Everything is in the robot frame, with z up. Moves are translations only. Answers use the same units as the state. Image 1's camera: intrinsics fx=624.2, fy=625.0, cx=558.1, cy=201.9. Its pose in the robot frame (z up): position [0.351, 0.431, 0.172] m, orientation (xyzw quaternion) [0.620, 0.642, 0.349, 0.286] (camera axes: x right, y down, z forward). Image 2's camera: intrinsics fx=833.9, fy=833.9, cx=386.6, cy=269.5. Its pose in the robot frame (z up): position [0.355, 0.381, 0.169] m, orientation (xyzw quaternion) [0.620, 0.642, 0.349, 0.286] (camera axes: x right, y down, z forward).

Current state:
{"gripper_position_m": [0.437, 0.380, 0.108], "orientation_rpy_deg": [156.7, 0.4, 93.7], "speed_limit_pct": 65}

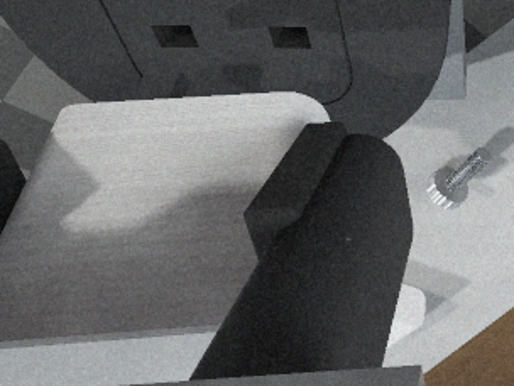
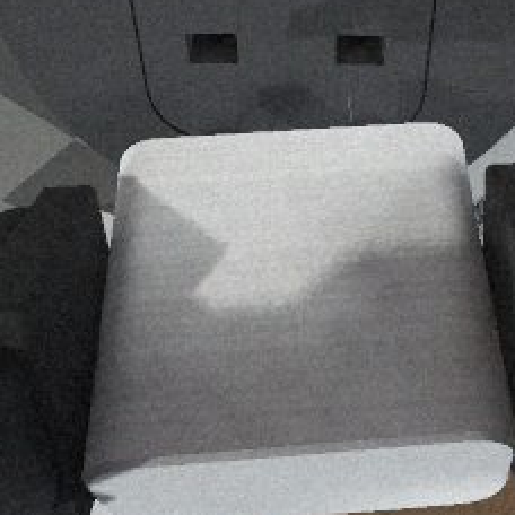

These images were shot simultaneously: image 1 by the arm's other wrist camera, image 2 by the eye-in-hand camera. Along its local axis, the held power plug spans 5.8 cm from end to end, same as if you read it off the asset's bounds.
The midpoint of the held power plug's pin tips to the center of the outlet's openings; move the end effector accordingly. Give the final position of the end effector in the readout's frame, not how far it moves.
[0.436, 0.379, 0.098]
